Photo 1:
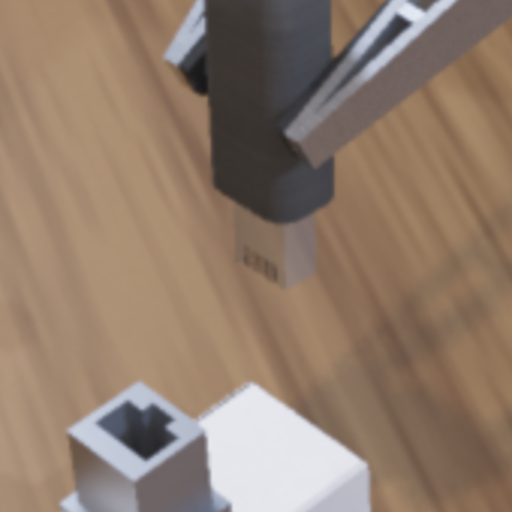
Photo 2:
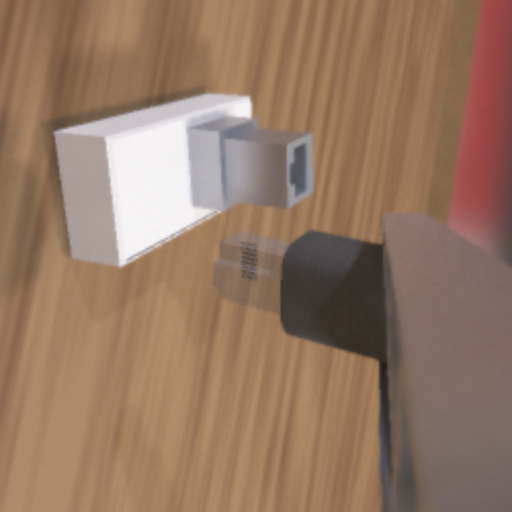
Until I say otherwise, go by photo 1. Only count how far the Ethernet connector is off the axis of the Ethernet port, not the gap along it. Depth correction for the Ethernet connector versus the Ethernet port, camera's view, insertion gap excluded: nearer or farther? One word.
nearer
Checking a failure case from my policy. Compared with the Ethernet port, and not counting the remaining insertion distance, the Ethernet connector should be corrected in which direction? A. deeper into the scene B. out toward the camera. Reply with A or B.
B
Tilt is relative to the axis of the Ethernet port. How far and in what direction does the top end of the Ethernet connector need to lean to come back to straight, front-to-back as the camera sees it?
4° toward the camera
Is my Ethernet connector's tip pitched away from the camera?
No.
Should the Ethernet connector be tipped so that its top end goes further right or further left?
left
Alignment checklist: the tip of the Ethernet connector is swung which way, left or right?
left
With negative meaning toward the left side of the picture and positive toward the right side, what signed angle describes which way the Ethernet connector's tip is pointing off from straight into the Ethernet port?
-2°
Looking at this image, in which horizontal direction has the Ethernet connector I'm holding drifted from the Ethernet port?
To the right.
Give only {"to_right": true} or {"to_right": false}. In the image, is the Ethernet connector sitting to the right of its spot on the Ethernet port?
{"to_right": true}
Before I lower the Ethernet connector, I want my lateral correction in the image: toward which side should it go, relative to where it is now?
The left.
